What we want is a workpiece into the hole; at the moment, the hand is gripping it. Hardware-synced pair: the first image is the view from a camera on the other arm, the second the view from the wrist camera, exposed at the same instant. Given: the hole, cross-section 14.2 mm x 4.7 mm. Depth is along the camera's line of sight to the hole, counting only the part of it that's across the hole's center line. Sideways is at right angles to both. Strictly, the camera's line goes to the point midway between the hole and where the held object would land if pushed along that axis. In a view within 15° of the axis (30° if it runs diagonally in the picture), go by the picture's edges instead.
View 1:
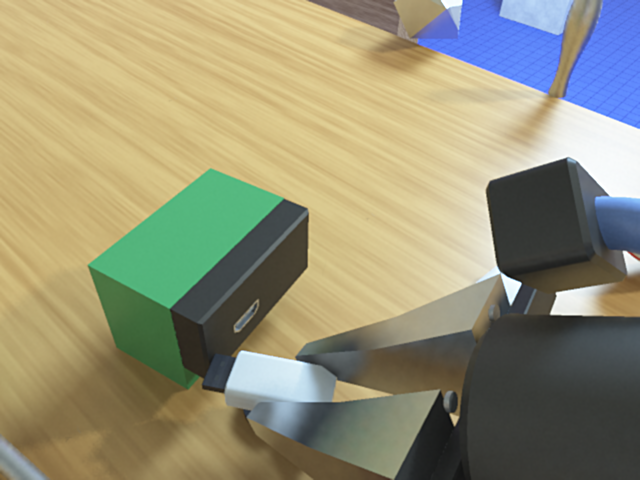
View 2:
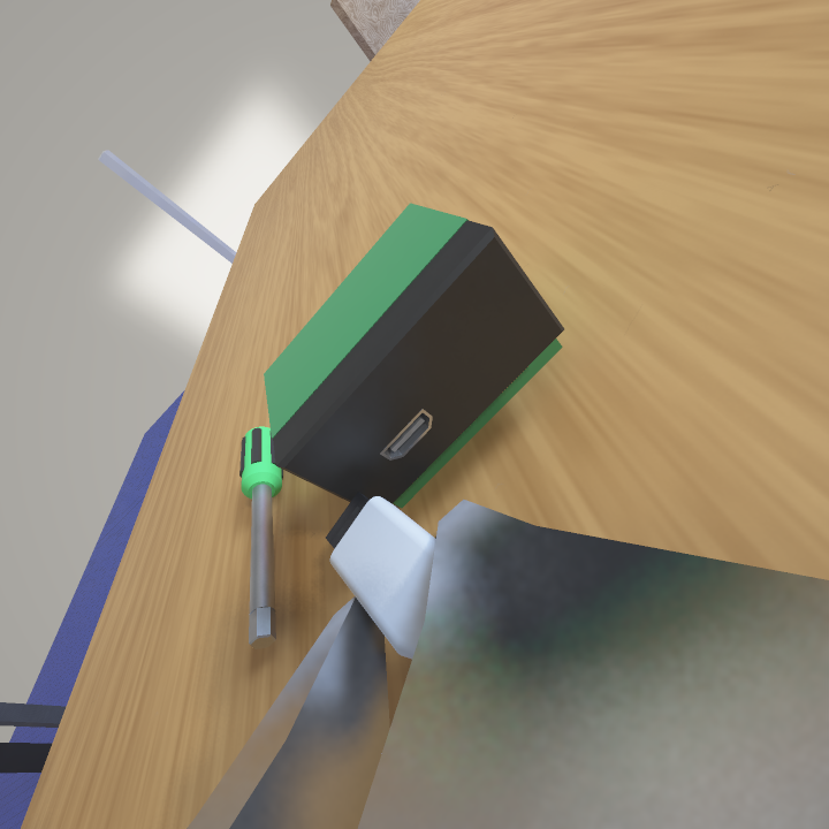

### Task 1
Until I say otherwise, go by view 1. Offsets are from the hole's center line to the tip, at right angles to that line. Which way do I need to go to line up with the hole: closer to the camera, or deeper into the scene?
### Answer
Deeper into the scene.

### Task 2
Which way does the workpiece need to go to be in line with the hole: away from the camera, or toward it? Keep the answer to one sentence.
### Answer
It needs to go away from the camera.

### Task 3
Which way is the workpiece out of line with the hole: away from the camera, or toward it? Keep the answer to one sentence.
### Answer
It is out of line toward the camera.

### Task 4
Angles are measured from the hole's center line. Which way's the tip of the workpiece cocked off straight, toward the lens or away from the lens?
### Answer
Toward

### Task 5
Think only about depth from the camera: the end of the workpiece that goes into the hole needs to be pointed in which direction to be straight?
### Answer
Away from the camera

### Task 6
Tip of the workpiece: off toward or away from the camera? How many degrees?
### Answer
Toward, 10.2°

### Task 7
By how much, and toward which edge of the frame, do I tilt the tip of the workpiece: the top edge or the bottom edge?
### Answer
16.7° toward the top edge

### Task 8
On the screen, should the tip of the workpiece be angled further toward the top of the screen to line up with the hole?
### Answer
Yes

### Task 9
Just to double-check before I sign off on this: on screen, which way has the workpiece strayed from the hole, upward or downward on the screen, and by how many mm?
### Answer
Downward, 24.0 mm
